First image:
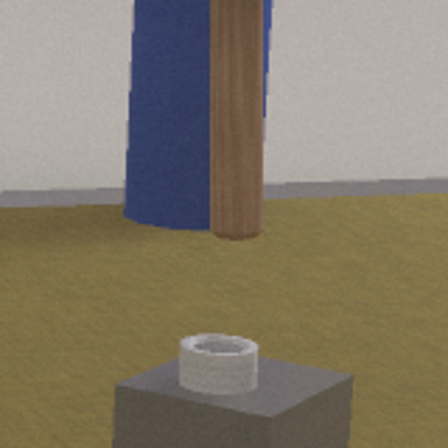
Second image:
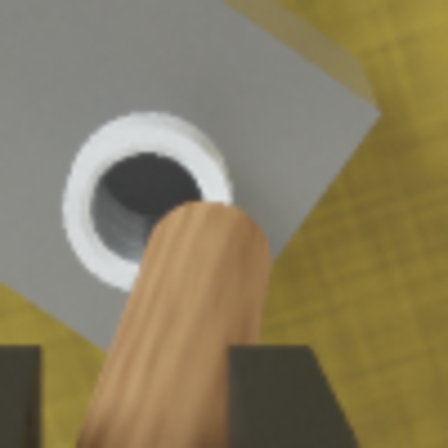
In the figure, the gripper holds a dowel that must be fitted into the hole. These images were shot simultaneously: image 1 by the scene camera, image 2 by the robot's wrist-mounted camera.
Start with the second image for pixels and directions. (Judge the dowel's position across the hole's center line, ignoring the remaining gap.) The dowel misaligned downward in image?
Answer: No
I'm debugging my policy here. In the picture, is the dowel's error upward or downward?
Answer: Upward
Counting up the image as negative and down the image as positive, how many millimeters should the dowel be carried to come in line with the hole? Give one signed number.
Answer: +2 mm
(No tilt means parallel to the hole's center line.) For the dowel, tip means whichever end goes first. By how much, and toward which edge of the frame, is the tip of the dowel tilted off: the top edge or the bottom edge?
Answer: 3° toward the top edge
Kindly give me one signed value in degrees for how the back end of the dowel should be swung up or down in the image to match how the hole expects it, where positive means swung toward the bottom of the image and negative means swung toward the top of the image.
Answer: -3°
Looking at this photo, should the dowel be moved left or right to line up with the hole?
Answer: It should be moved left.
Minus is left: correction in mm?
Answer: -7 mm
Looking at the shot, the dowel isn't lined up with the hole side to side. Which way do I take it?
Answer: Left
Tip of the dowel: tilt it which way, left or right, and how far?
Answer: 4° to the left
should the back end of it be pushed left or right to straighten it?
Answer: right
